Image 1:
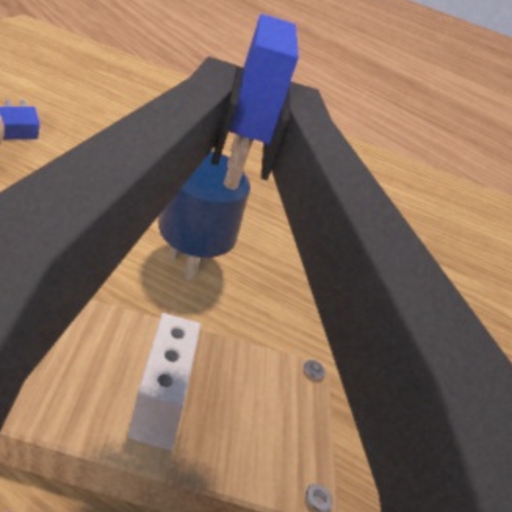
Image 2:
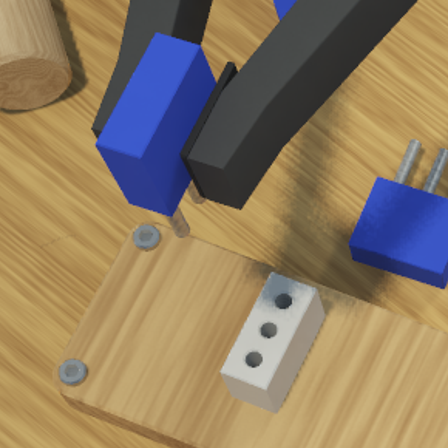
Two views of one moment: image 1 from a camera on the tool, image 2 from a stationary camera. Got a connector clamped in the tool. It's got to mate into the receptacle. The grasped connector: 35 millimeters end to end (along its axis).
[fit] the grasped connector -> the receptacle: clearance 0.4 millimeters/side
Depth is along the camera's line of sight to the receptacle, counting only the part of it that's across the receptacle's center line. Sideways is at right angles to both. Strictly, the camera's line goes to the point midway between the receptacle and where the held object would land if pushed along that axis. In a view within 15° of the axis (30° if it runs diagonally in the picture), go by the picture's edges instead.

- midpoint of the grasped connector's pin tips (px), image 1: [233, 167]
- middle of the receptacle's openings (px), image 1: [172, 354]
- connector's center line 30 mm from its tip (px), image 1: [271, 53]
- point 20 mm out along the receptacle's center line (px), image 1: [186, 295]
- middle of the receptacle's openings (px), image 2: [268, 329]
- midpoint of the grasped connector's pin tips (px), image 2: [199, 197]
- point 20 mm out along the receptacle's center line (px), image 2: [253, 291]
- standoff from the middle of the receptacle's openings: 0.0593 m
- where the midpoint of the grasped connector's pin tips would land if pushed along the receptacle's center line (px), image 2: [252, 323]
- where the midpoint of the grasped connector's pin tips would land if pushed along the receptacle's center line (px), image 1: [186, 358]

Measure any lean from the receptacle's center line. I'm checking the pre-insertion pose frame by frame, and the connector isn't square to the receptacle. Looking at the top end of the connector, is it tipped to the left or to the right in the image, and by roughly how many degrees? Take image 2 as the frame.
To the left, about 2°

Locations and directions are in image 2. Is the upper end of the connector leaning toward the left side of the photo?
Yes

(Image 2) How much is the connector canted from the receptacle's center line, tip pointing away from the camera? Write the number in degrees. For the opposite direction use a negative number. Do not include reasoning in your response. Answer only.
-3

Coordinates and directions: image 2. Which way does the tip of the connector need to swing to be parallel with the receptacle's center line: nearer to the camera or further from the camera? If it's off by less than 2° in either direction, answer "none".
further

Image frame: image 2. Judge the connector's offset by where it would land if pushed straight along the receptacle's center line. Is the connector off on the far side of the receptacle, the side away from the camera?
Yes

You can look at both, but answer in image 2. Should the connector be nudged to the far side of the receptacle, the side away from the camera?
No

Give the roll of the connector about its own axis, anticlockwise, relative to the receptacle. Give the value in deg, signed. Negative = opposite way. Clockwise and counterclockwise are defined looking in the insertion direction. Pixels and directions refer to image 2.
+2

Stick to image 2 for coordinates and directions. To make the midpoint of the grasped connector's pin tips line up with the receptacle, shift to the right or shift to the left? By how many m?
right, 0.0028 m

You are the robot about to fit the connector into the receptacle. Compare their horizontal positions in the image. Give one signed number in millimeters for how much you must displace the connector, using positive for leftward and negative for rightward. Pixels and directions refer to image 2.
-2.8 mm
